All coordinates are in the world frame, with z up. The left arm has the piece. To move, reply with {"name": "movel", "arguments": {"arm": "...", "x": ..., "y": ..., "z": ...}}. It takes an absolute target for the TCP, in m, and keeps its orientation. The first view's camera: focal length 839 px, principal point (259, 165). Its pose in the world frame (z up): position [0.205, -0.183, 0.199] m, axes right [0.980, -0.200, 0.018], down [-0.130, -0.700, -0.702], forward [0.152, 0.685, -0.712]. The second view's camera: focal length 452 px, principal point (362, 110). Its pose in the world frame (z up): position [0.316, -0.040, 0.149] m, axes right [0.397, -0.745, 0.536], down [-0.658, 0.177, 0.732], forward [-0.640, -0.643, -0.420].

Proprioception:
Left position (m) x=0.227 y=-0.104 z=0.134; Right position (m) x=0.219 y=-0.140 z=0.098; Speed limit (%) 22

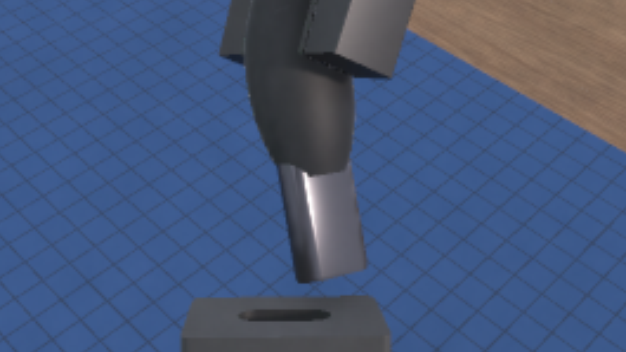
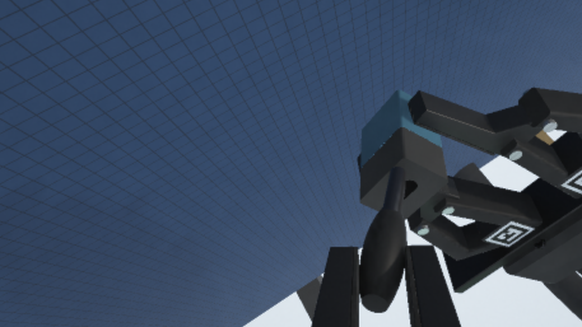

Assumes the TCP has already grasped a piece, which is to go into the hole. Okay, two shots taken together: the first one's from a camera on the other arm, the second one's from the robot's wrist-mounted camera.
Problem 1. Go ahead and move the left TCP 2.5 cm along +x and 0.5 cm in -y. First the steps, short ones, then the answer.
Now at x=0.227 y=-0.104 z=0.134
Move by x=0.025 y=-0.005 z=0.000
x: 0.227 + 0.025 = 0.252
y: -0.104 - 0.005 = -0.109
z: 0.134 + 0.000 = 0.134
Final answer: {"name": "movel", "arguments": {"arm": "left", "x": 0.252, "y": -0.109, "z": 0.134}}
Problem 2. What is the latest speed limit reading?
22%
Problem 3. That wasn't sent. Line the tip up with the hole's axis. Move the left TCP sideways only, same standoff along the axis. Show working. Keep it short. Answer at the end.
Now at x=0.227 y=-0.104 z=0.134
Move by x=-0.007 y=-0.004 z=0.004
x: 0.227 - 0.007 = 0.220
y: -0.104 - 0.004 = -0.108
z: 0.134 + 0.004 = 0.138
Final answer: {"name": "movel", "arguments": {"arm": "left", "x": 0.220, "y": -0.108, "z": 0.138}}
